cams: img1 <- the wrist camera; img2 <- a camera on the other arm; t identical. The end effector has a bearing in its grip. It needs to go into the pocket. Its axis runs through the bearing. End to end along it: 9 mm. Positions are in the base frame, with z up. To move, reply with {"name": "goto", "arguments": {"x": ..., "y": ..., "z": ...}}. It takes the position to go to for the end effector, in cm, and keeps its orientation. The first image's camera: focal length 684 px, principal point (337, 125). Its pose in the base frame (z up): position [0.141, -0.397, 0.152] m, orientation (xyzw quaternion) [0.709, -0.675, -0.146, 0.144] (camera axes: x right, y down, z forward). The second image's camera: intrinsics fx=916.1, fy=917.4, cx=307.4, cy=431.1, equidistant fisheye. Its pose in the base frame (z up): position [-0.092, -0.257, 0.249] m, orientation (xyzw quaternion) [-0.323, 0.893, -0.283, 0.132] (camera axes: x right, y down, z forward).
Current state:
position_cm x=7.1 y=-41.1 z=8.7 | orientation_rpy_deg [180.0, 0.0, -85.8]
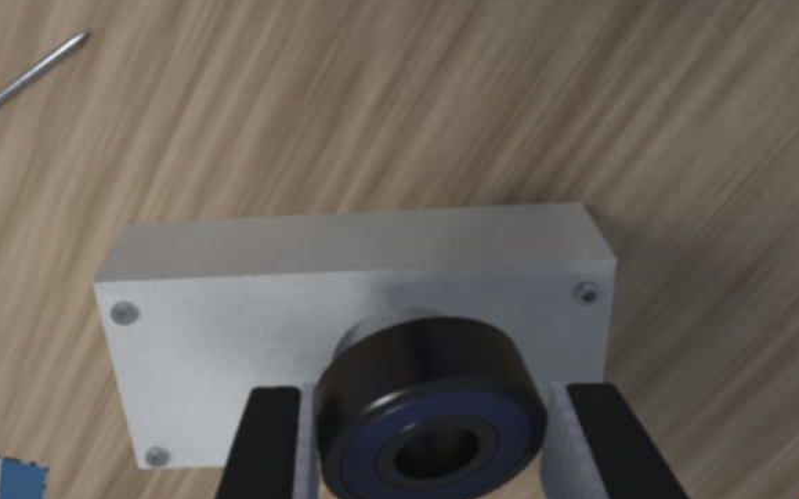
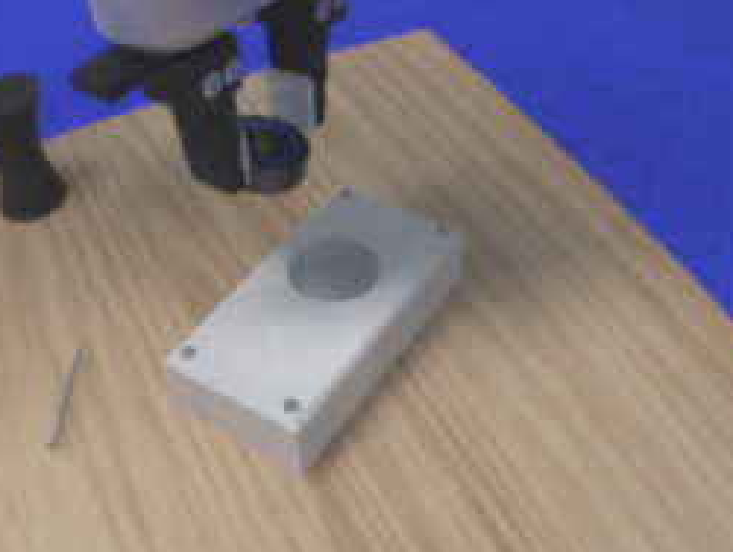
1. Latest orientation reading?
[180.0, 0.0, -85.8]
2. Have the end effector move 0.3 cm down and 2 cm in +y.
{"name": "goto", "arguments": {"x": 7.1, "y": -39.1, "z": 8.4}}
